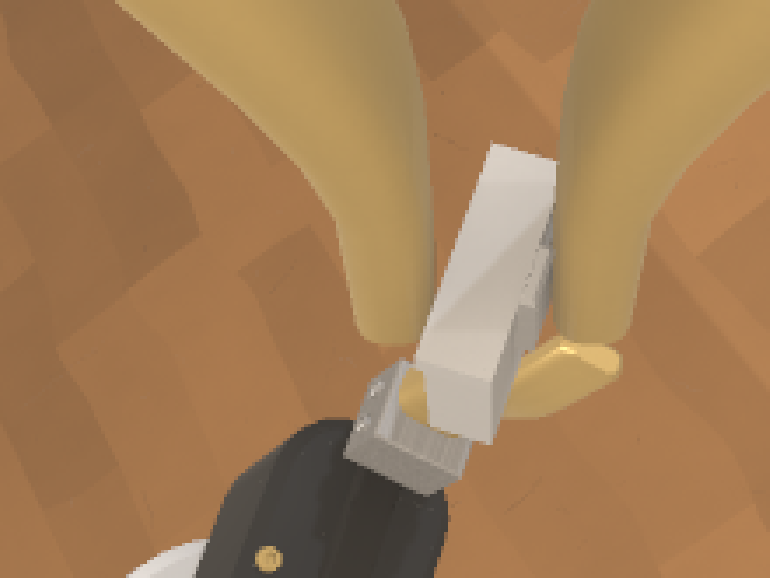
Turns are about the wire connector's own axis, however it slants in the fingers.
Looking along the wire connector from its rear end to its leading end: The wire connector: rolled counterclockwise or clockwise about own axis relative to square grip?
clockwise
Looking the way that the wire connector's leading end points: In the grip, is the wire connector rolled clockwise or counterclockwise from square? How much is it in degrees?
18 degrees clockwise
